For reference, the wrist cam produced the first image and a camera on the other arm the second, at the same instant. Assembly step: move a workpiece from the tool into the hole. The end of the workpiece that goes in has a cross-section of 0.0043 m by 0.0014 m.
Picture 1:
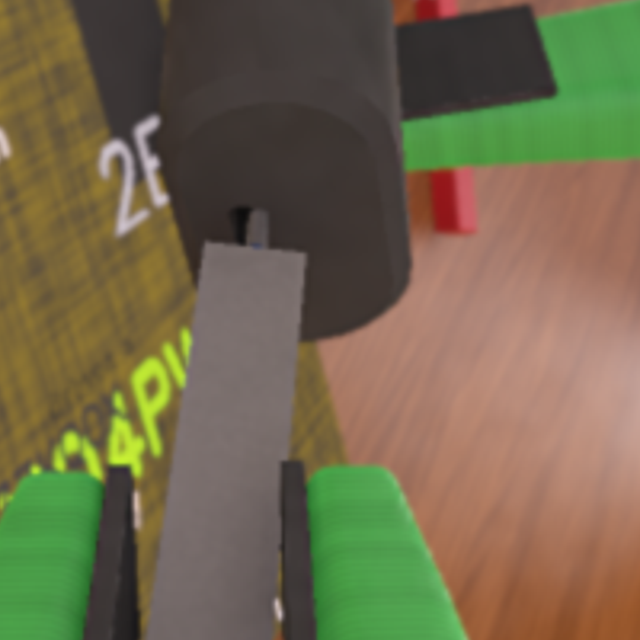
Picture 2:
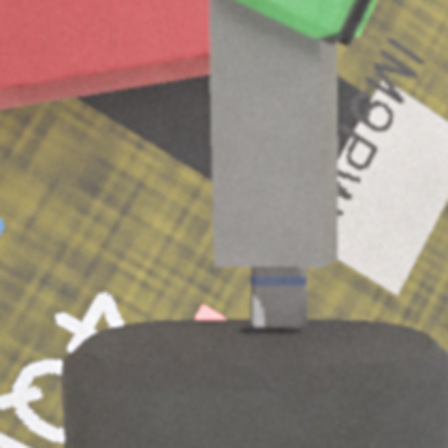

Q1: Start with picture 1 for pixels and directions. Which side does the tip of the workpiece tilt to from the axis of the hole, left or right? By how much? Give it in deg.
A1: right, 4°
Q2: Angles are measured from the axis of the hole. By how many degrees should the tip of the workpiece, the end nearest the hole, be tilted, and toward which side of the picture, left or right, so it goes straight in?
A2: 4° to the left
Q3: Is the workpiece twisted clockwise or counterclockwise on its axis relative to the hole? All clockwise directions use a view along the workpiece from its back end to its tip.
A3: clockwise
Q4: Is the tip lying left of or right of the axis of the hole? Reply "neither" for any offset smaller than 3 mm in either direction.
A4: neither
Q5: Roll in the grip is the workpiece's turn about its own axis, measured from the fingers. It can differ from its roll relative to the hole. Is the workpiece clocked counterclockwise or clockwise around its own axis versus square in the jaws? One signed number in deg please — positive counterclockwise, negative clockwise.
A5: -4
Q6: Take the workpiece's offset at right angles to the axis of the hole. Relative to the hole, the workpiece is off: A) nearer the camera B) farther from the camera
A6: A
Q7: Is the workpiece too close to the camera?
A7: Yes.
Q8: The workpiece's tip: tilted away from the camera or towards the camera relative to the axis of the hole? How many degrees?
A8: towards, 1°
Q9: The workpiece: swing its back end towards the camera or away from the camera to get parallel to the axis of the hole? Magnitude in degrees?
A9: towards, 1°
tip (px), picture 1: (258, 228)
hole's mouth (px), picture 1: (246, 228)
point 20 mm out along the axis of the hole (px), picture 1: (239, 484)
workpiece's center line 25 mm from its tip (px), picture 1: (218, 568)
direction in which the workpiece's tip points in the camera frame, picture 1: [0.09, -0.69, 0.72]
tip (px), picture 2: (279, 325)
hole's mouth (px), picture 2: (270, 330)
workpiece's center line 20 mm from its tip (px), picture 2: (275, 58)
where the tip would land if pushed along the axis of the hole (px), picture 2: (279, 333)
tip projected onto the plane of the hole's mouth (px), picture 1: (258, 221)
